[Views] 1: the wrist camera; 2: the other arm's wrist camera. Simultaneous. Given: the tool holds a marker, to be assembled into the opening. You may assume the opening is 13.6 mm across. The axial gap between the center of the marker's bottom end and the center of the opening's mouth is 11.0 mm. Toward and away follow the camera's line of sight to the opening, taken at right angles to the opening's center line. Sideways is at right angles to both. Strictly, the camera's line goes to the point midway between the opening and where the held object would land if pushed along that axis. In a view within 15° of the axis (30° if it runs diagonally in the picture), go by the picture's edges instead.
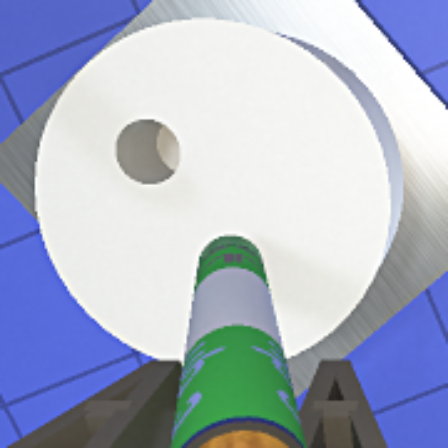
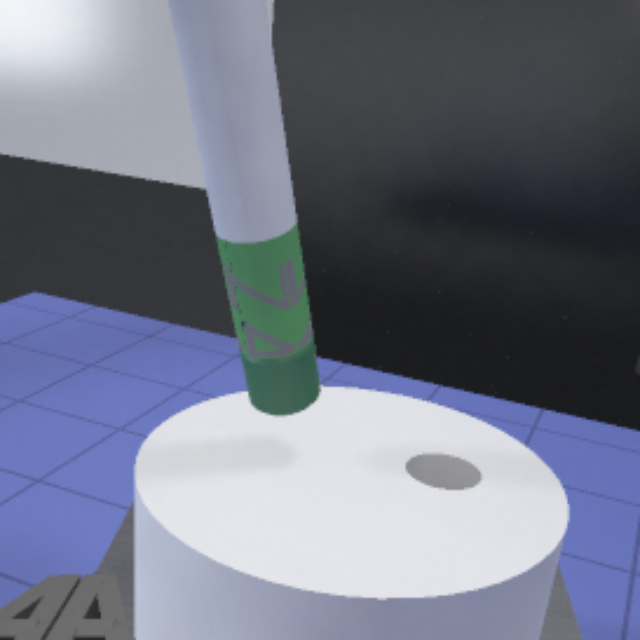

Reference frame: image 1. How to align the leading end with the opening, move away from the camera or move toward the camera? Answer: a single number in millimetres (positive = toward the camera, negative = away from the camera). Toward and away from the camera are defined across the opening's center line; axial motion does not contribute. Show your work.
Image 1: leading end at (230, 264), opening at (148, 152)
Image 2: leading end at (285, 397), opening at (443, 470)
Let g be the gap along the axis, d the offset away from image 1's camera, and s the offset downward in image 1
s ≈ 27.2 mm
In image 1 it looks -9.7 mm out along the axis: 0.38 g + 0.91 d - 0.18 s = -9.7
In image 2 it looks 7.7 mm out along the axis: 0.89 g + 0.44 d + 0.08 s = 7.7
Solving: g = 11.1 mm, d = -9.9 mm
Final answer: -9.9
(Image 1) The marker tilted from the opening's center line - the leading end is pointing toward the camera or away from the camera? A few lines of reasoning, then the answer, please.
Leading end at (230, 264)
50 mm back along its center line: (233, 336)
If it were straight, that would be at (122, 343)
The difference has a component of 95.7 px toward the camera
At about 7.04 px/mm, that's 95.7 / 7.04 = 13.6 mm
Its rear end leans asin(13.6 / 50) = 16° that way, so its leading end points away from the camera
Final answer: away
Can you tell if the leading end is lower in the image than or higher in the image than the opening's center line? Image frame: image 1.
lower
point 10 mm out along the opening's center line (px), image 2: (452, 419)
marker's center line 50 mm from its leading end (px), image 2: (234, 101)
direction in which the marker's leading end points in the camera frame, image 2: [0.12, 0.79, 0.61]
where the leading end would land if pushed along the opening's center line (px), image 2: (281, 454)
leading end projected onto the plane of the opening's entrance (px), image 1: (246, 253)
